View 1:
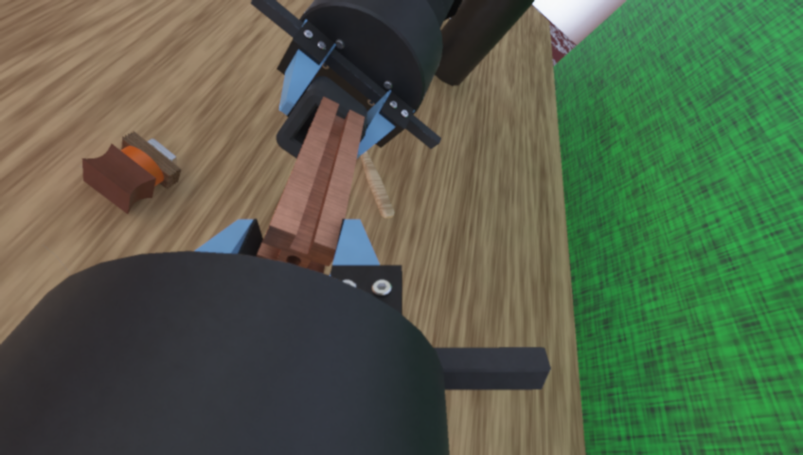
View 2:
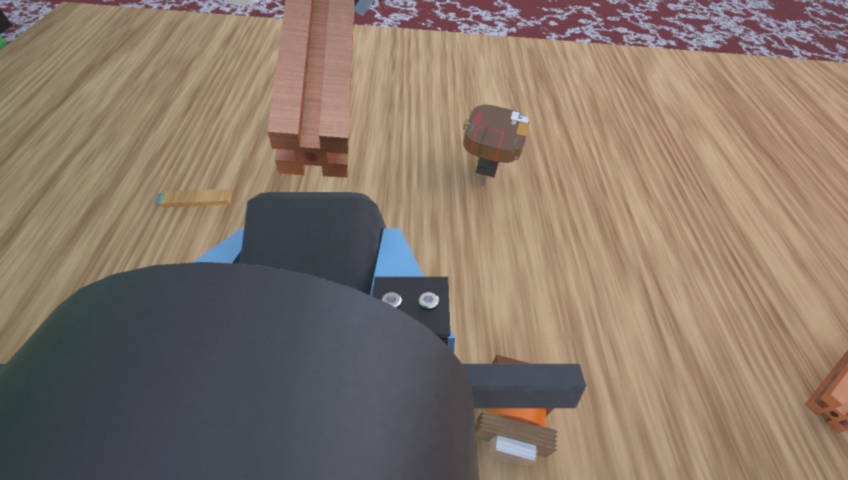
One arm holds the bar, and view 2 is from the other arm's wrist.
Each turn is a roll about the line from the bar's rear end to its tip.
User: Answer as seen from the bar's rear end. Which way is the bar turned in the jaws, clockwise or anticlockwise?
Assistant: clockwise
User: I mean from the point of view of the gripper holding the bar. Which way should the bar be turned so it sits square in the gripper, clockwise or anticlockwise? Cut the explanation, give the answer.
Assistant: anticlockwise
